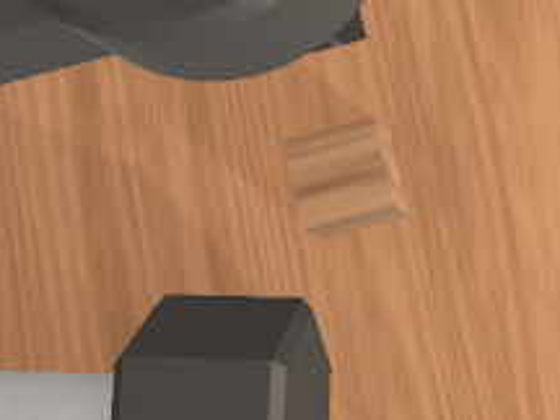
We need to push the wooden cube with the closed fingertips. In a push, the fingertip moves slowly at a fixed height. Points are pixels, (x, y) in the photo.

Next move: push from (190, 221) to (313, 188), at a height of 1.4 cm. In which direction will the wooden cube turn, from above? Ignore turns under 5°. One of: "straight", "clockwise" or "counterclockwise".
straight
